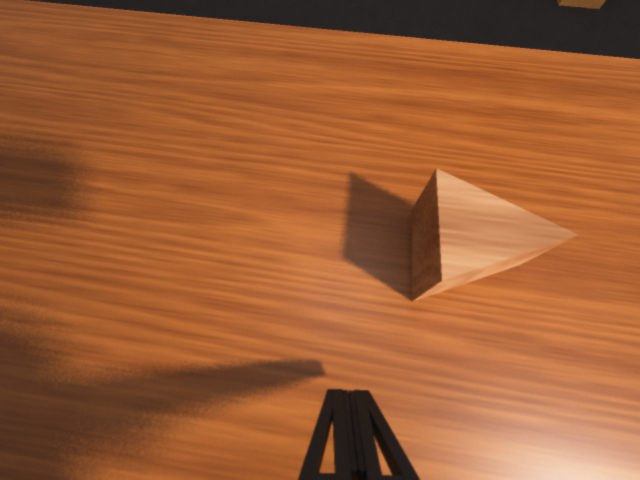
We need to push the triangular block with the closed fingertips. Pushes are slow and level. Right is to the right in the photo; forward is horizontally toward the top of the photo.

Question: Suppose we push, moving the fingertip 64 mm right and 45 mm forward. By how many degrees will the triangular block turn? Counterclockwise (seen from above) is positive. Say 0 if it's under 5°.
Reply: 8

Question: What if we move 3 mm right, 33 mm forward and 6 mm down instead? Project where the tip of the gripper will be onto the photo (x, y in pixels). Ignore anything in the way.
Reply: [350, 297]
